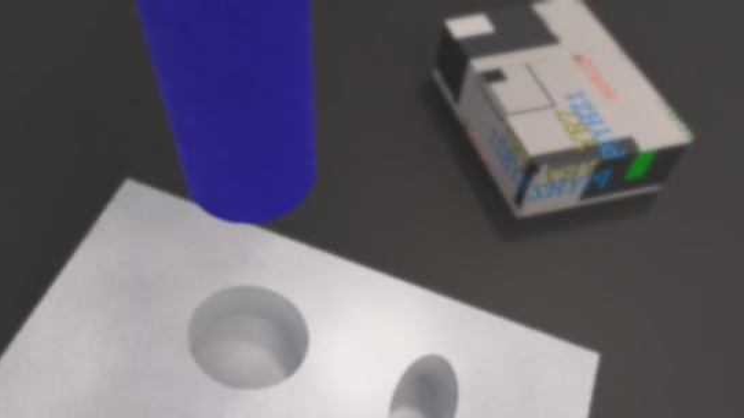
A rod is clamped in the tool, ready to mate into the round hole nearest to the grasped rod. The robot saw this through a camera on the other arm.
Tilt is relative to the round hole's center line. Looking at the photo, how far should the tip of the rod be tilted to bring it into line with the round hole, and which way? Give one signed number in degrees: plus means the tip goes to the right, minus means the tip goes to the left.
-10°
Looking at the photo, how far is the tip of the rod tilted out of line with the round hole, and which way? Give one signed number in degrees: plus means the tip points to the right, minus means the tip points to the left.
10°
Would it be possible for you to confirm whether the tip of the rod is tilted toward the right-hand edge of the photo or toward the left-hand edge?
It is tilted toward the right-hand edge.
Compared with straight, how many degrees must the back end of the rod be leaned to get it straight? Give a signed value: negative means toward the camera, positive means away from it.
+3°
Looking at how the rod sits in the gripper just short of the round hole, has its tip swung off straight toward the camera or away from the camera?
Its tip has swung 3° away from the camera.
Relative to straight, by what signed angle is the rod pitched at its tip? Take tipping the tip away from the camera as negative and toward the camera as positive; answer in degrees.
-3°
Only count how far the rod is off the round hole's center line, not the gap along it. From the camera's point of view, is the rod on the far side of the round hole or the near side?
The far side
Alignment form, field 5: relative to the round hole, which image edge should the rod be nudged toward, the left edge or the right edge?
Right edge
